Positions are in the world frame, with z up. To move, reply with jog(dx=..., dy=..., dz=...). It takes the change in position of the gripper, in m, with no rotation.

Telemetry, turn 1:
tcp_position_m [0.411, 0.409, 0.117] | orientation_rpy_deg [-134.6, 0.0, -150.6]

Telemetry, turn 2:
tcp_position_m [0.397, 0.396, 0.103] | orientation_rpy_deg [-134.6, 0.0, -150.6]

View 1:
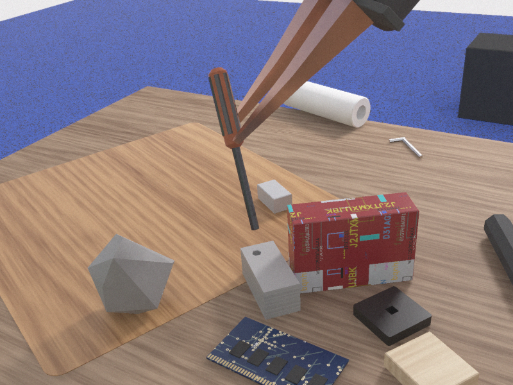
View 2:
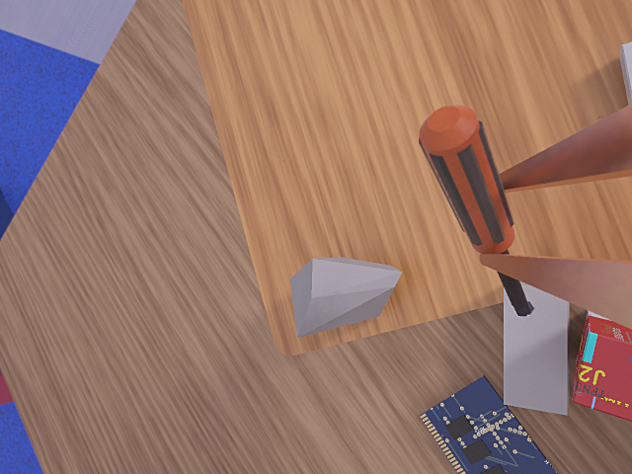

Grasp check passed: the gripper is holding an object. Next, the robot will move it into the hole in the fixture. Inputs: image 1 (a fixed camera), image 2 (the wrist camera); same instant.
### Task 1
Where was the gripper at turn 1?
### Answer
[0.411, 0.409, 0.117]

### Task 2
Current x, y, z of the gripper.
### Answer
[0.397, 0.396, 0.103]

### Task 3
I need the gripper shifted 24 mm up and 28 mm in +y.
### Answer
jog(dx=0.000, dy=0.028, dz=0.024)
